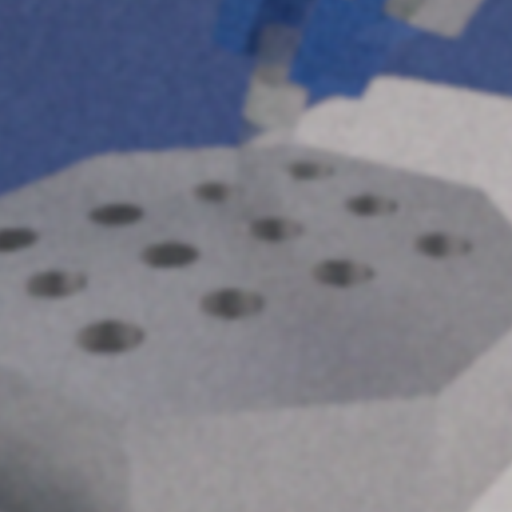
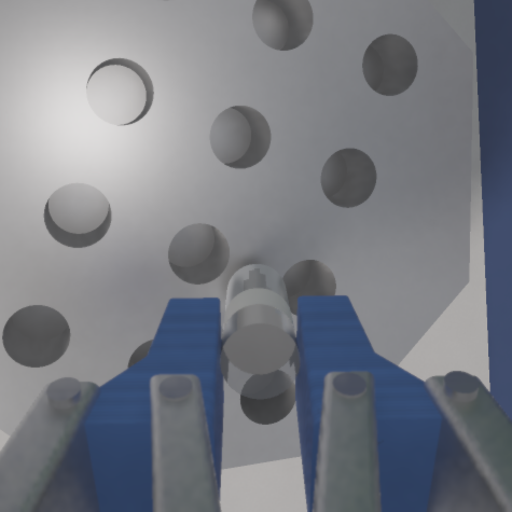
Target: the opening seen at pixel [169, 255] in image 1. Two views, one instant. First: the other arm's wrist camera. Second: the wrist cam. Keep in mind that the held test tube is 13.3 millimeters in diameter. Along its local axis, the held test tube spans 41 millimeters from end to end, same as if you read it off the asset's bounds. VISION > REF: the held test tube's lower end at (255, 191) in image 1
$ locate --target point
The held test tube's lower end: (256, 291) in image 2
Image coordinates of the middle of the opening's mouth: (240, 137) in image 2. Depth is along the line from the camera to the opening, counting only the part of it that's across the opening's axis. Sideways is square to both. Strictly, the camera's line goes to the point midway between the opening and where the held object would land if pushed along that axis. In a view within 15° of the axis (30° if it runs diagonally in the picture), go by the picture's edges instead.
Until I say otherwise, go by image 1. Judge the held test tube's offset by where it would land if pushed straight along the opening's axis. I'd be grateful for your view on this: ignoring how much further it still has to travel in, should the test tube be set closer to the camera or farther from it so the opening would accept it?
closer

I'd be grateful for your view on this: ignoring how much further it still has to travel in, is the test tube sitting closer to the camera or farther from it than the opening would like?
farther

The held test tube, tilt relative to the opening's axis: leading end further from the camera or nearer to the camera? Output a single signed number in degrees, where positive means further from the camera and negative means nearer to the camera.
8

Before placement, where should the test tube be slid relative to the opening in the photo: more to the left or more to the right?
It should be slid more to the left.

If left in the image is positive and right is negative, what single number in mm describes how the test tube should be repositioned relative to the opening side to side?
+21 mm
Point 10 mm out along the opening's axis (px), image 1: (167, 213)
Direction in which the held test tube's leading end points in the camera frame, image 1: [-0.20, 0.82, 0.54]
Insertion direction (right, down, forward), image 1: [0.00, 0.90, 0.44]
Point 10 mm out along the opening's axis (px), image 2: (251, 138)
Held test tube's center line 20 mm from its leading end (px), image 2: (258, 320)
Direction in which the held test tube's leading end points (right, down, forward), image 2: [-0.01, -0.18, 0.98]
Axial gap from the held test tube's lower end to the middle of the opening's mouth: 4 mm
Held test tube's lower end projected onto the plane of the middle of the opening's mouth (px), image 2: (252, 287)
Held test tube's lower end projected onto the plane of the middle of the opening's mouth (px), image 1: (255, 205)

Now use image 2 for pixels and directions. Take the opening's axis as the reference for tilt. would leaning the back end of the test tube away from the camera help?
yes

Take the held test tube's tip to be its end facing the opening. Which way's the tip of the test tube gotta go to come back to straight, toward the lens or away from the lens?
Toward
